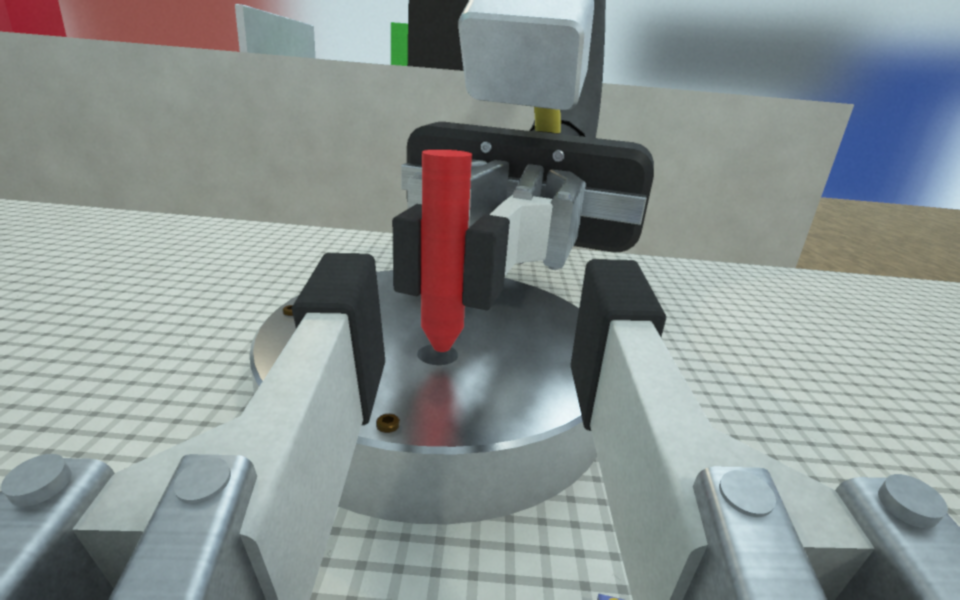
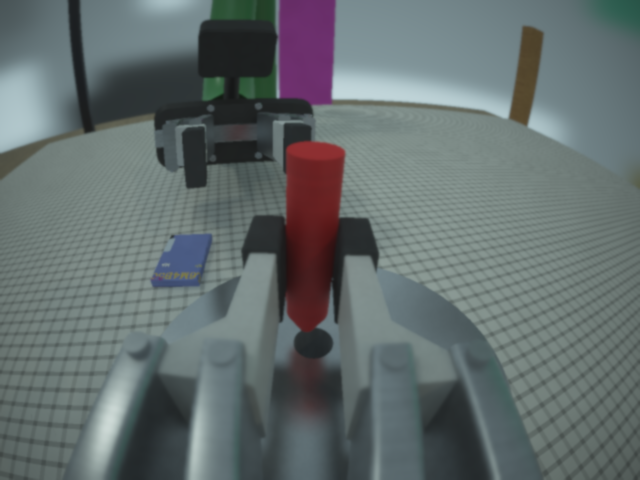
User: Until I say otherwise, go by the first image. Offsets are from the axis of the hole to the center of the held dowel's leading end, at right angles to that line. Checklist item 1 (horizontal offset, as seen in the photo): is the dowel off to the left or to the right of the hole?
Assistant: Right
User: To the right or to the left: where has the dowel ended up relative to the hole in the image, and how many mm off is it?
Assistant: To the right, 1.3 mm
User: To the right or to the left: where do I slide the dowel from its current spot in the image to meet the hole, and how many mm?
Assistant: To the left, 1.3 mm
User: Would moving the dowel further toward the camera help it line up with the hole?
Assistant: No
